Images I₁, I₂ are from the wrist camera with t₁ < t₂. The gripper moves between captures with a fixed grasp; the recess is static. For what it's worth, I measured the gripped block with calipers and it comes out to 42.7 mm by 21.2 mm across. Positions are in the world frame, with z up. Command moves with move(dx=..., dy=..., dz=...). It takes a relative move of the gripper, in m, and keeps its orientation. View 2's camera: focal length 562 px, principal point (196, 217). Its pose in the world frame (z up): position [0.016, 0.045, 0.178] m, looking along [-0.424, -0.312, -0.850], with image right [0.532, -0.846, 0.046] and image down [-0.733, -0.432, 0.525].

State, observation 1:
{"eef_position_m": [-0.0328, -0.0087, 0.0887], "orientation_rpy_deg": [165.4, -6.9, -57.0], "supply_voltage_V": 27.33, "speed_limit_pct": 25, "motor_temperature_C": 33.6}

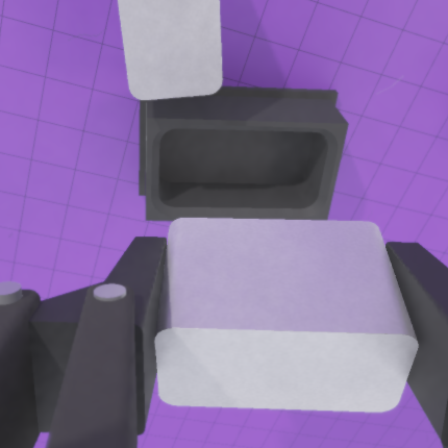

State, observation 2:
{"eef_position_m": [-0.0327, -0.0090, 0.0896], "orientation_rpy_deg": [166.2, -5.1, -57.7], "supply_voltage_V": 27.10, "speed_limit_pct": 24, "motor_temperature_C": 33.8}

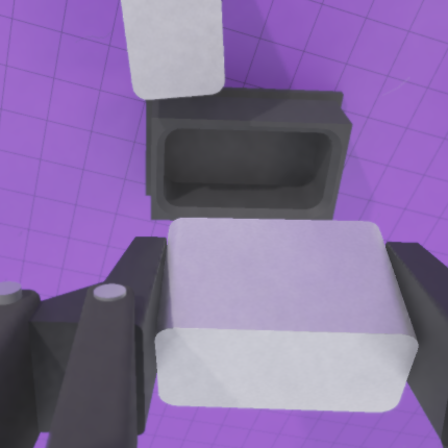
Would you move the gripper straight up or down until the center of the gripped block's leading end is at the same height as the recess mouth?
move(dx=0.0000, dy=0.0000, dz=-0.0390)
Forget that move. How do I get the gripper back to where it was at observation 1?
move(dx=-0.0001, dy=0.0003, dz=-0.0009)
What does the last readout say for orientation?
[166.2, -5.1, -57.7]
